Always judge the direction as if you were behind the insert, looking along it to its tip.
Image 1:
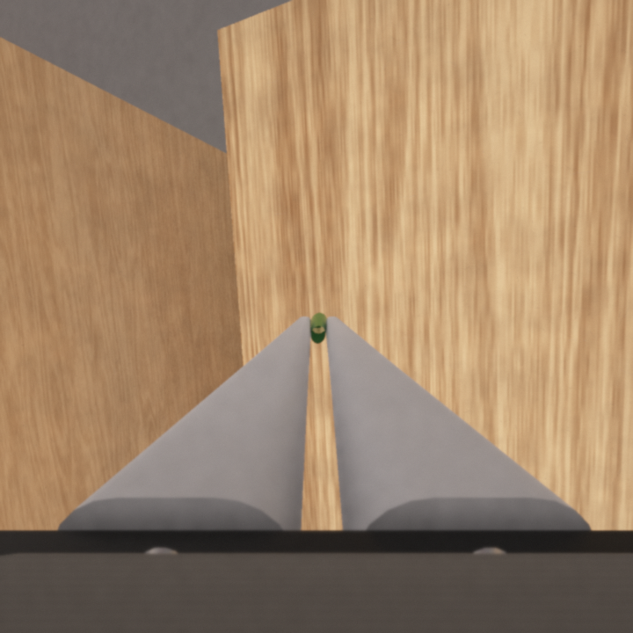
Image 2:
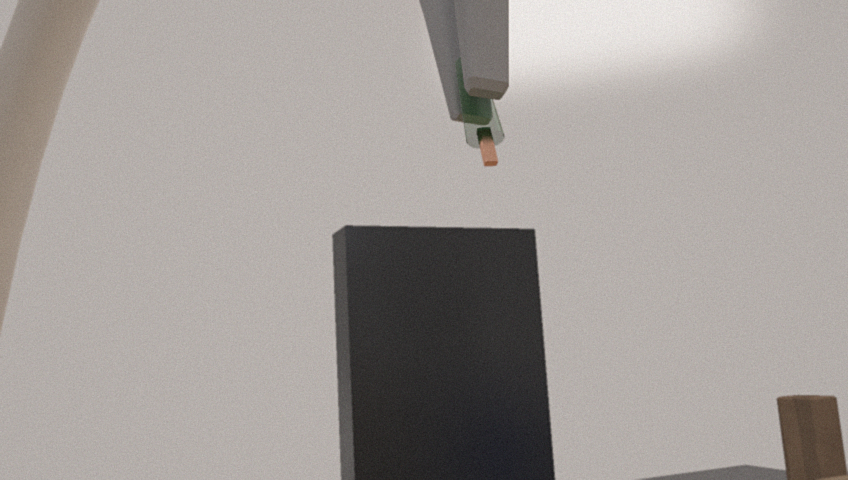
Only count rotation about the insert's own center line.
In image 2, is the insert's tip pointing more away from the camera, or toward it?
toward
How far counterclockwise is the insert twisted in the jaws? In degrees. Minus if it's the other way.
-9.1
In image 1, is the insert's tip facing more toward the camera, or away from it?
away
